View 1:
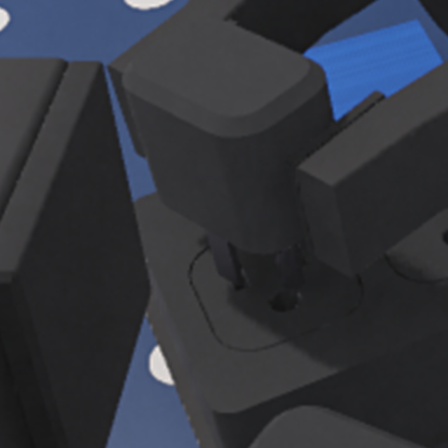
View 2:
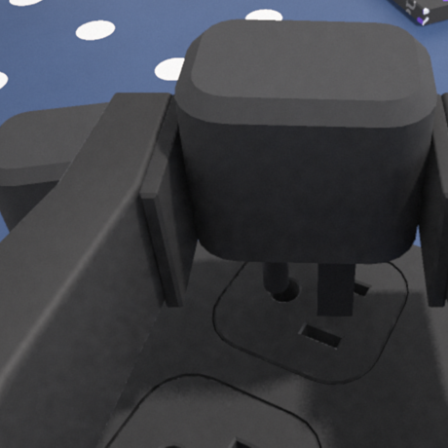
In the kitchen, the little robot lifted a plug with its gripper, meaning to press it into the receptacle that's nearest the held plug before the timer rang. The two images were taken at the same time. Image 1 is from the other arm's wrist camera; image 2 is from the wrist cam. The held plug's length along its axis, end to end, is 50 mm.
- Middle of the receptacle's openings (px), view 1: (275, 280)
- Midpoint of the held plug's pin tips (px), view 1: (273, 271)
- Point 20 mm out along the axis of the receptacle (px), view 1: (258, 208)
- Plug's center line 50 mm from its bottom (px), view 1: (220, 67)
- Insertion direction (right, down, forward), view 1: [0.05, 0.74, 0.68]
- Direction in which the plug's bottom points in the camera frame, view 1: [0.07, 0.76, 0.65]
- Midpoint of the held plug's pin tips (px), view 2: (307, 285)
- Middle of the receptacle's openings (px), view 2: (311, 299)
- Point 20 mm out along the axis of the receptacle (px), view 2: (307, 226)
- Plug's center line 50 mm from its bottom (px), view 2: (307, 59)
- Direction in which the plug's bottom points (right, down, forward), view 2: [-0.03, 0.76, 0.65]
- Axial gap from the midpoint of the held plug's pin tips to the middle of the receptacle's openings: 3.5 mm
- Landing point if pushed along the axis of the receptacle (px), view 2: (308, 297)
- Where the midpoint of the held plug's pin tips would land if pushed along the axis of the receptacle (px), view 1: (275, 283)
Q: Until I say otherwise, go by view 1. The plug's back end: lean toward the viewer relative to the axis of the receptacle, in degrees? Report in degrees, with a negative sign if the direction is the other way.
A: -2
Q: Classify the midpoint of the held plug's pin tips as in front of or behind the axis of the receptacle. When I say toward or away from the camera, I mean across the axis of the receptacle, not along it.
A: In front
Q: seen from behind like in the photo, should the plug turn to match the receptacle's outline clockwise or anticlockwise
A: clockwise
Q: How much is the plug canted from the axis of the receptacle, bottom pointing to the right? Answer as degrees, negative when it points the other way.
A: 1
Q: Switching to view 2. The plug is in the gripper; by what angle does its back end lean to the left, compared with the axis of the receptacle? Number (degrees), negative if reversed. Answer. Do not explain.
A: -2
